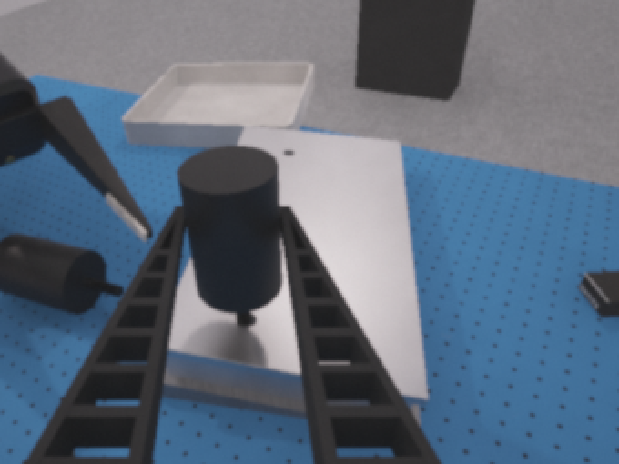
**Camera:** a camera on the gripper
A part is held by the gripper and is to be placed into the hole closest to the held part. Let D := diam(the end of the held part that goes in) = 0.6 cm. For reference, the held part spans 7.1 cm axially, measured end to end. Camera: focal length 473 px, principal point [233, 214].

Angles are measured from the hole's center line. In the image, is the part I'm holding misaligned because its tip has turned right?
Yes

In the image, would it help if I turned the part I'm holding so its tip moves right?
No

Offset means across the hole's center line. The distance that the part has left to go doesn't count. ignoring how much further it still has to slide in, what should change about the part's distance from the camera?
make it farther

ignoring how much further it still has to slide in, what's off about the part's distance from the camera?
it's too close

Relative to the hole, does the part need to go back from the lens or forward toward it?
Back from the lens, 2 mm.

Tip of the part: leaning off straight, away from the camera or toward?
Toward

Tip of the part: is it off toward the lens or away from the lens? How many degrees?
Toward the lens, 5°

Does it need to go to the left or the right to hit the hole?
right
